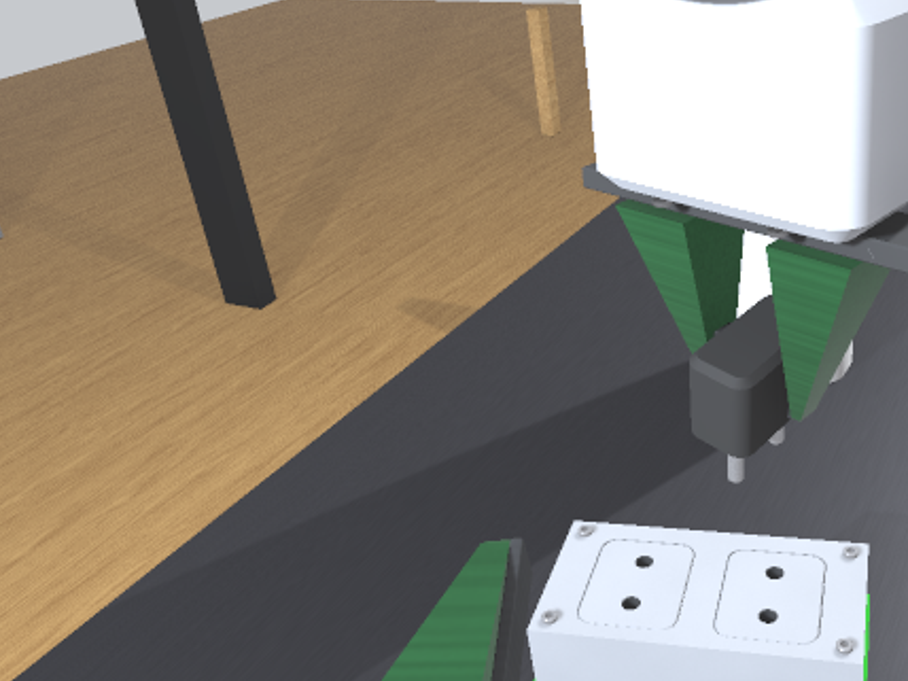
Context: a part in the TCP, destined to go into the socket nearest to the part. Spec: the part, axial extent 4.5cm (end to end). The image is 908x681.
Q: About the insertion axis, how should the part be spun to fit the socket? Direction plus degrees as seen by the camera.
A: CCW 30°

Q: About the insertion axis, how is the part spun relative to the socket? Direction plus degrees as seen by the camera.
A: CW 30°

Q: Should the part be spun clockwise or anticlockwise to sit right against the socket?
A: anticlockwise

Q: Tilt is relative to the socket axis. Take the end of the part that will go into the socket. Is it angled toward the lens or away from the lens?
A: Away from the lens

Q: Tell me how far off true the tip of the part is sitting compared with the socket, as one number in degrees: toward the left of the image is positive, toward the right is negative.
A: 2°

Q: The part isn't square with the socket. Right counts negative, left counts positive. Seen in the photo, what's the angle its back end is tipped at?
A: -2°

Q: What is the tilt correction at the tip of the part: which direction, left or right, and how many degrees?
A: Right, 2°

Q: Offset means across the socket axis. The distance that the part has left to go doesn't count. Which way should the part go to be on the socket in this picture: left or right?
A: right
